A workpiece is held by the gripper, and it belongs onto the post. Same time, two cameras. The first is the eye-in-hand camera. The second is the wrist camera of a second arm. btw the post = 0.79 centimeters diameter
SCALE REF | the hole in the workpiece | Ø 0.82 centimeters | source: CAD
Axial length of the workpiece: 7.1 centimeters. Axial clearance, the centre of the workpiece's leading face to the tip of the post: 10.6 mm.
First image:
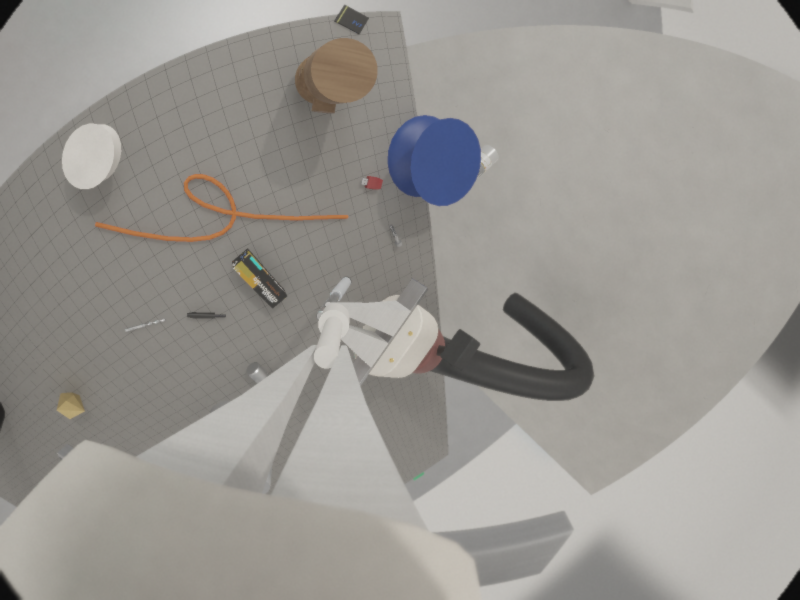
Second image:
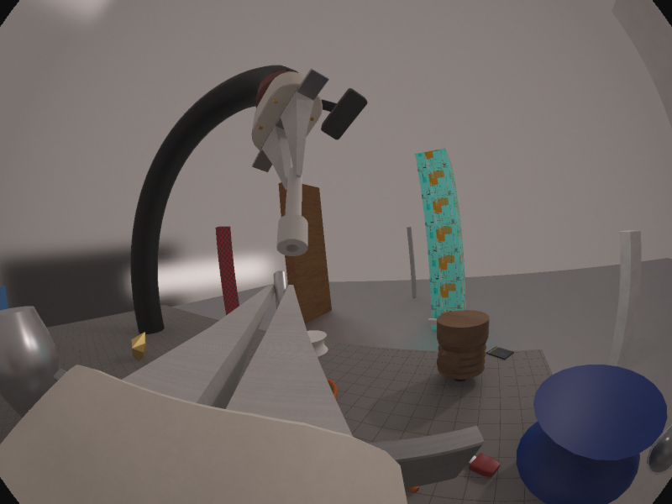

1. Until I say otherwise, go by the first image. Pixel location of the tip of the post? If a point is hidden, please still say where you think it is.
x=320, y=316

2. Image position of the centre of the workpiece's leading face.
x=335, y=317

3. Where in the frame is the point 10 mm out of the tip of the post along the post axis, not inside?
x=317, y=321

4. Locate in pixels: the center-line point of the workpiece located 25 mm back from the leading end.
x=332, y=327

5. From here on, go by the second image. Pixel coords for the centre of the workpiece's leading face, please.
x=292, y=248

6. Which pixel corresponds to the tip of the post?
x=279, y=273

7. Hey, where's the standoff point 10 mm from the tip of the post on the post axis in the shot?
x=278, y=260

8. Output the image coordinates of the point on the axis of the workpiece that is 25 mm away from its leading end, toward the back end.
x=293, y=216

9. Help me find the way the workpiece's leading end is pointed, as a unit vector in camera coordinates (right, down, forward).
[0.07, 0.85, -0.53]

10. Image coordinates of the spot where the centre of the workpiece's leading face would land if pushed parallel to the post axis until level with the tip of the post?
x=294, y=262

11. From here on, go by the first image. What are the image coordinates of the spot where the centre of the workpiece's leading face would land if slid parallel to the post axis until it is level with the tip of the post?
x=338, y=312

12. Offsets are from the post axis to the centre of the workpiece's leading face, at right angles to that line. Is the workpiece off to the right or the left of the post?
It's off to the right.

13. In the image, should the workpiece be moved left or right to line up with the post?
Left

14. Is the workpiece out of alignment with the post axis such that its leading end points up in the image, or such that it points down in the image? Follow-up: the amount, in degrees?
3.8° down

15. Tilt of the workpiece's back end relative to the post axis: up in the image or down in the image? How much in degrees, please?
3.8° up

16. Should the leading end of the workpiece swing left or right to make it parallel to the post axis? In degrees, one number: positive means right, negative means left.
7.2

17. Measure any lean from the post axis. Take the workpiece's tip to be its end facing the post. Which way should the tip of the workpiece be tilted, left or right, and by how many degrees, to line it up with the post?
Right, 7.2 degrees

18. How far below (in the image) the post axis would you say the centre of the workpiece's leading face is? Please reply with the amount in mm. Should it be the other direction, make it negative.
-3.1

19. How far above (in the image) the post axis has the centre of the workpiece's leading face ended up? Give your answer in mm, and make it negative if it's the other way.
3.1

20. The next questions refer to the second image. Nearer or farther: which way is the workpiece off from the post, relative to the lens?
Nearer

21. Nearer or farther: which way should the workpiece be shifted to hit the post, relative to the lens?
Farther
